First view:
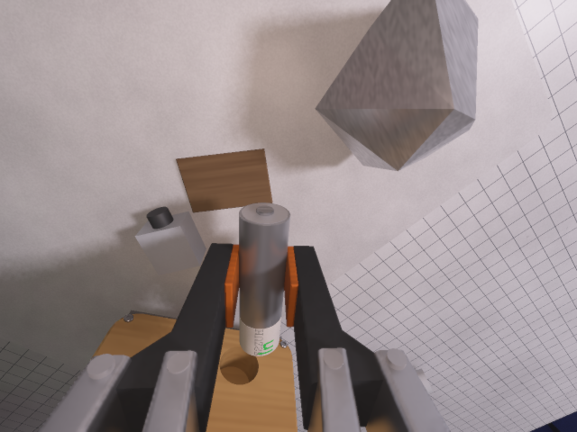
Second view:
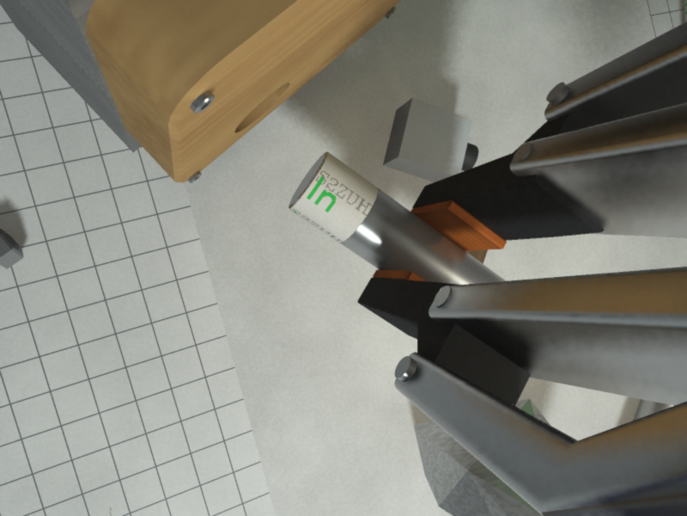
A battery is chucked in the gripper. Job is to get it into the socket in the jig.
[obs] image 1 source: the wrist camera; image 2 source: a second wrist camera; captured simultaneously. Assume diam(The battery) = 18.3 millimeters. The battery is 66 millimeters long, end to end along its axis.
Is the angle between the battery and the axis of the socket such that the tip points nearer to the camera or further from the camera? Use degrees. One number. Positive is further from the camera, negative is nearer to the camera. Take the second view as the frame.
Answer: -6
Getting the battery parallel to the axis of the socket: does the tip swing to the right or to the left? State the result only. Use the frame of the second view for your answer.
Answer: right
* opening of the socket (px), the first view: [239, 364]
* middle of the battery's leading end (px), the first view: [259, 338]
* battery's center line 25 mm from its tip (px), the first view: [261, 297]
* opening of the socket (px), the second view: [262, 108]
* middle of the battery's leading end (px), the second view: [307, 179]
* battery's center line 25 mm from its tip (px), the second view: [380, 231]
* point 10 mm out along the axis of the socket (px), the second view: [288, 137]
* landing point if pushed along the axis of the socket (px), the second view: [252, 116]
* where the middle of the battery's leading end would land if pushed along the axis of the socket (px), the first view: [247, 367]
